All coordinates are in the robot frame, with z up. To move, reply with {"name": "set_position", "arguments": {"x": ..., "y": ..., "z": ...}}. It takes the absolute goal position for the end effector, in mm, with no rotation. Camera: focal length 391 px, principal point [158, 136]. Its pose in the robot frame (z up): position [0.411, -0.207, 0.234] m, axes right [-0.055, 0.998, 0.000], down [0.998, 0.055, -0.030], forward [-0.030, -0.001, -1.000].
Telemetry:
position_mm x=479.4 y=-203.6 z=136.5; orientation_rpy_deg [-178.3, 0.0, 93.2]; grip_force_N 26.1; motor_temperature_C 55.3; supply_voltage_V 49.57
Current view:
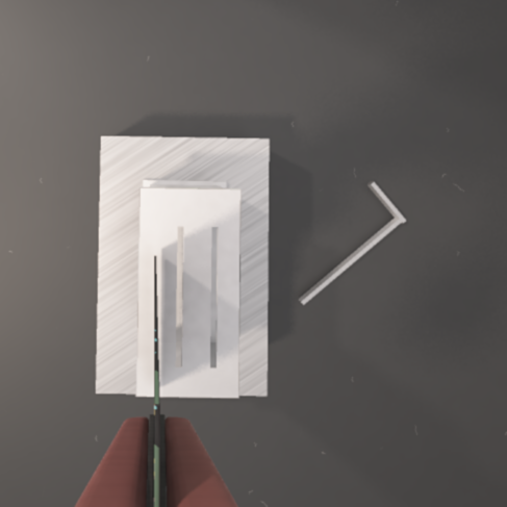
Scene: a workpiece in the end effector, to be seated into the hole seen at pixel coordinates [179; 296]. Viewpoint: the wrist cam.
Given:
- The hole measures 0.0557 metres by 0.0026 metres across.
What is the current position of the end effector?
x=479.4 y=-203.6 z=136.5
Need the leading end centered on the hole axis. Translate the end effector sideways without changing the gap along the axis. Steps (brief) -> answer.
Now at x=479.4 y=-203.6 z=136.5
Move by x=-10.0 y=9.2 z=0.0
x: 479.4 - 10.0 = 469.4
y: -203.6 + 9.2 = -194.4
z: 136.5 + 0.0 = 136.5
Answer: {"name": "set_position", "arguments": {"x": 469.4, "y": -194.4, "z": 136.5}}
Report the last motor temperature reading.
55.3 C
